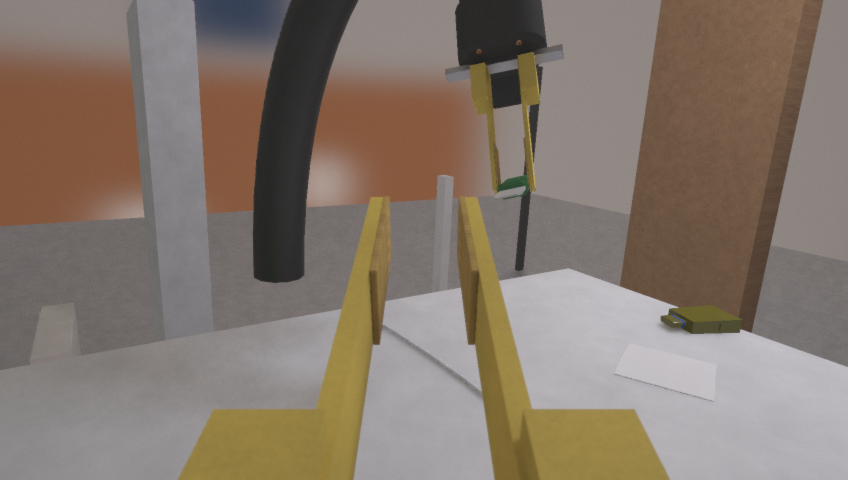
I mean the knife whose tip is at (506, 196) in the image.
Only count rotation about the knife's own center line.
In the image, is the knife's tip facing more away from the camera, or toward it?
toward

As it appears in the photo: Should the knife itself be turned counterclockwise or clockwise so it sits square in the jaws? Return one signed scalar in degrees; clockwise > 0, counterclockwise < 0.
4
